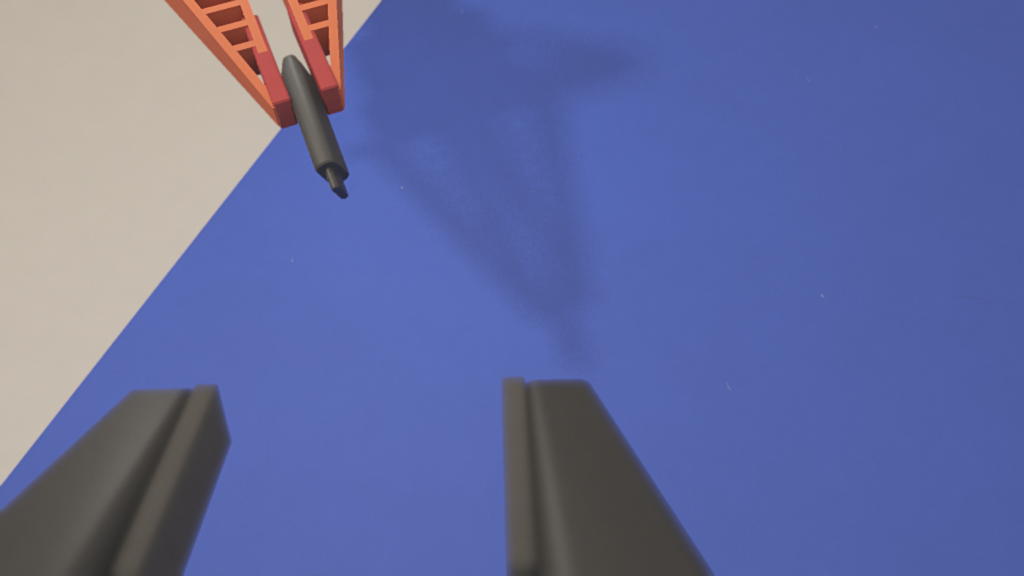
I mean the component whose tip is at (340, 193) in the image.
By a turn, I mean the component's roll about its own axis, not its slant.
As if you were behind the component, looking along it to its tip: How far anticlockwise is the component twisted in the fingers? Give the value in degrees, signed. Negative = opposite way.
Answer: -19
